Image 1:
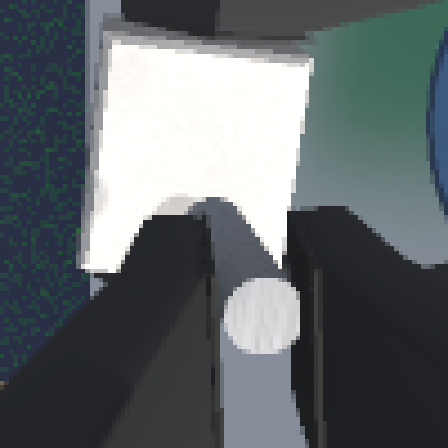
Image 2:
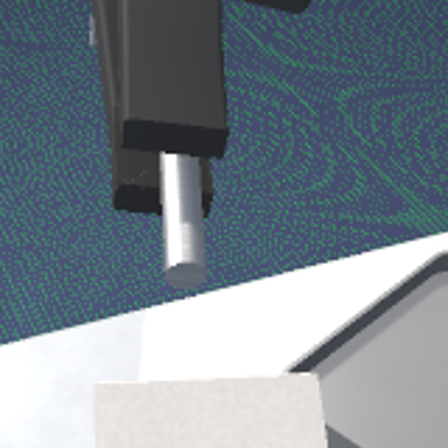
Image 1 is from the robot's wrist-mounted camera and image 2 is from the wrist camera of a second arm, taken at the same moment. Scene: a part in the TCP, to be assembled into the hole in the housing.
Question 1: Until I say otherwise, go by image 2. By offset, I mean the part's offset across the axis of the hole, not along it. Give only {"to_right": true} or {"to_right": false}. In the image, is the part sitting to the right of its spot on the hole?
{"to_right": true}
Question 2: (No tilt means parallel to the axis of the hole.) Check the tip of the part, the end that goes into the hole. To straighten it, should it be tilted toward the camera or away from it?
Toward the camera
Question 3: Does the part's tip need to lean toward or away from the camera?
It needs to lean toward the camera.
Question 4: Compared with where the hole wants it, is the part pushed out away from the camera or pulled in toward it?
Pulled in
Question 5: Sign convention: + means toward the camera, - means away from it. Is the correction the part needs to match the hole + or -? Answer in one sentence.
The correction is -.
